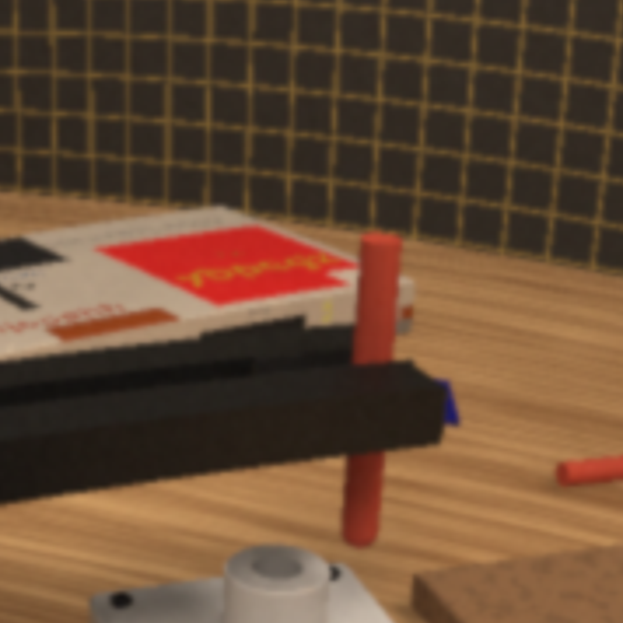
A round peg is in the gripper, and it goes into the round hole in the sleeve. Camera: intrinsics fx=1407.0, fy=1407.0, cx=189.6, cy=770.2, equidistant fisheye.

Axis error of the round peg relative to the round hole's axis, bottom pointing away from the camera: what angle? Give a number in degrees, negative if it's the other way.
0
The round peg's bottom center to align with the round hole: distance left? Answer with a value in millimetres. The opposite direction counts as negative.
+13.4
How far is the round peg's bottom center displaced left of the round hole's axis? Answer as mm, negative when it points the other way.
-13.4
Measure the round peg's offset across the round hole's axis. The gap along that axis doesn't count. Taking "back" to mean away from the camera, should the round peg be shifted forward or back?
forward
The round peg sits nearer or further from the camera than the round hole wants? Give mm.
Further, 6.7 mm.
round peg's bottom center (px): [358, 546]
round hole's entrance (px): [277, 567]
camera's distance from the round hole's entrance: 23.7 cm
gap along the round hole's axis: 1.6 mm
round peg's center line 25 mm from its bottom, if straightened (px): [369, 410]
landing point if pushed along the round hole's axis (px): [357, 554]
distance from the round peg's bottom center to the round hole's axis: 15.0 mm
